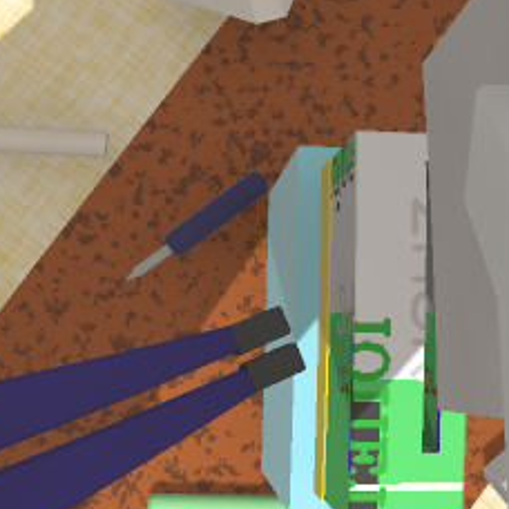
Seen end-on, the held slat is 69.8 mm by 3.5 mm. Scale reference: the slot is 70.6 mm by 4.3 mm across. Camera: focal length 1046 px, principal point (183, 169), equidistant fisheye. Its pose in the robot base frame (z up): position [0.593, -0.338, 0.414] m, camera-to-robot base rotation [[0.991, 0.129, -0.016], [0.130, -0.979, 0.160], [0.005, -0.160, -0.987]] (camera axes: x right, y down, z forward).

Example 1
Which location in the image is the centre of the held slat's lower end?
(440, 233)
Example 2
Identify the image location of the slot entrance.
(434, 306)
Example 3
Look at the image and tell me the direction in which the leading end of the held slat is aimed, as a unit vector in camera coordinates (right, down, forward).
[0.00, 0.19, 0.98]
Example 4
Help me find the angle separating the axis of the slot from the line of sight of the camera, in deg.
14°
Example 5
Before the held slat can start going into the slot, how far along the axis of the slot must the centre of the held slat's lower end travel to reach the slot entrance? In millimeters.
Hard to tell when looking along the axis: roughly 40 to 66 mm. A side view would settle it.
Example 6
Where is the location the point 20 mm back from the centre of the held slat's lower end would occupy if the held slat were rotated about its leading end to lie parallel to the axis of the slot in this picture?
(467, 222)
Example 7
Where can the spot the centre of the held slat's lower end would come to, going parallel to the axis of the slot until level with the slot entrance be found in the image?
(395, 251)
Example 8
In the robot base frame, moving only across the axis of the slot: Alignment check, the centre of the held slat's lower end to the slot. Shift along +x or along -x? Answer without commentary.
+x
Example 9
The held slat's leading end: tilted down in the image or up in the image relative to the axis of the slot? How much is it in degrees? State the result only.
down, 2°
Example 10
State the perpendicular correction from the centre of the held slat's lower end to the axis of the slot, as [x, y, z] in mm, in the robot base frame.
[11.0, -11.9, 0.0]
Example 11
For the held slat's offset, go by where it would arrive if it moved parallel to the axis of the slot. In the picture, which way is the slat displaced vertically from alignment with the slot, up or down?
Up
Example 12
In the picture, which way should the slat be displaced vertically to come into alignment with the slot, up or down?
Down
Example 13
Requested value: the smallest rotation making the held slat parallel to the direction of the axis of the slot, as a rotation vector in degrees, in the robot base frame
[2, 1, 0]
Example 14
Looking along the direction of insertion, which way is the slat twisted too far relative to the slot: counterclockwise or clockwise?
counterclockwise
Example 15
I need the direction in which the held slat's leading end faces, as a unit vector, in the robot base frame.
[0.01, -0.03, -1.00]
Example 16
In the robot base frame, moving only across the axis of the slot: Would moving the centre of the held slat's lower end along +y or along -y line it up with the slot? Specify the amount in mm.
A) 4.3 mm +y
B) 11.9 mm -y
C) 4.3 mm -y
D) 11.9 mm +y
B
